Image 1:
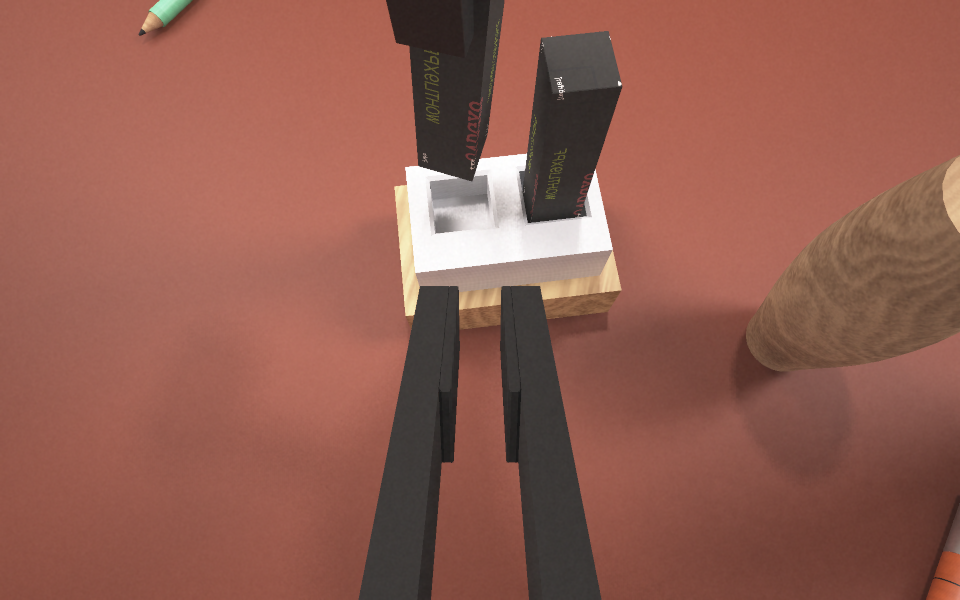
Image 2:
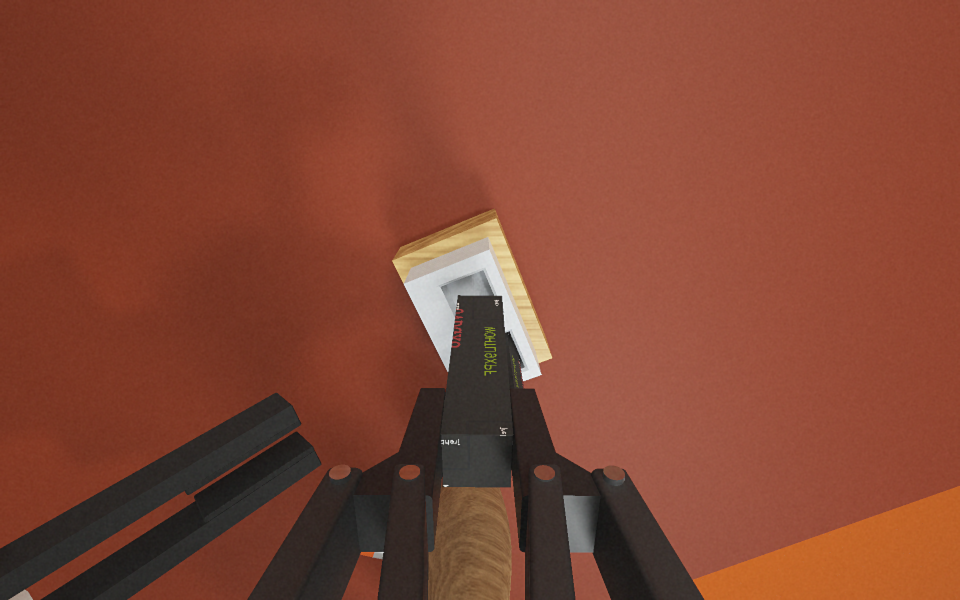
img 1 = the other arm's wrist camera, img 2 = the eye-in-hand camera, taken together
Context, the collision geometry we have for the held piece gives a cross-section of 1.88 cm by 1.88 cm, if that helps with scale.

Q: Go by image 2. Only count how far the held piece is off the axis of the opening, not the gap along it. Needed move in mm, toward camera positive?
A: -3.3 mm
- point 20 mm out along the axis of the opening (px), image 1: x=459, y=173

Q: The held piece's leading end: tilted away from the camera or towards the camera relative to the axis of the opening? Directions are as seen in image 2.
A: towards
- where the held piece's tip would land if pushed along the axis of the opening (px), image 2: x=479, y=293
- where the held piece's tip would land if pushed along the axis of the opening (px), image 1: x=456, y=190
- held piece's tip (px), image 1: x=453, y=150
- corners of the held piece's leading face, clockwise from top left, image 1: x=434, y=120, x=487, y=135, x=472, y=182, x=418, y=166
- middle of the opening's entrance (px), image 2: x=470, y=299

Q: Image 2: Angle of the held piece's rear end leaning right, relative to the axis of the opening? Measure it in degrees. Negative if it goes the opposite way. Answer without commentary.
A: -1
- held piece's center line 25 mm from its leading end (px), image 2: x=479, y=344
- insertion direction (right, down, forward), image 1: [0.01, 0.33, 0.94]
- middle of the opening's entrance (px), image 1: x=461, y=201

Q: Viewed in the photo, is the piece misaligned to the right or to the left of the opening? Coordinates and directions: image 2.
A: Right

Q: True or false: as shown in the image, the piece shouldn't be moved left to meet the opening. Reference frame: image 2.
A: False
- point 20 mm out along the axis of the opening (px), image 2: x=469, y=316
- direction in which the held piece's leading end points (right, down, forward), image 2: [0.01, -0.43, 0.90]

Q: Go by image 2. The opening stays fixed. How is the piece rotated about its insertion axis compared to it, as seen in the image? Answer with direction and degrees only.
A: clockwise 23 degrees

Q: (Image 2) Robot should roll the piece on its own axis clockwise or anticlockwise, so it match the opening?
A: anticlockwise
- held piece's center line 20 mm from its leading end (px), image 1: x=454, y=115
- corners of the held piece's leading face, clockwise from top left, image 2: x=457, y=295, x=502, y=295, x=501, y=334, x=458, y=333
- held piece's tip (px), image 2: x=479, y=314

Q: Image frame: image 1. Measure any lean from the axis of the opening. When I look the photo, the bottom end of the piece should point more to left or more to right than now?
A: right

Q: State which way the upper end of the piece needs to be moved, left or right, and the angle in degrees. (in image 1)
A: Left, 4 degrees

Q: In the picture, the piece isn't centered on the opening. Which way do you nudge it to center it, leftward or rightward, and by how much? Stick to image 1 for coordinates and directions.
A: Rightward, 1.4 mm

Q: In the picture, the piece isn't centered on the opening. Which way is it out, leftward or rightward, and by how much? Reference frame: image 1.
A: Leftward, 1.4 mm
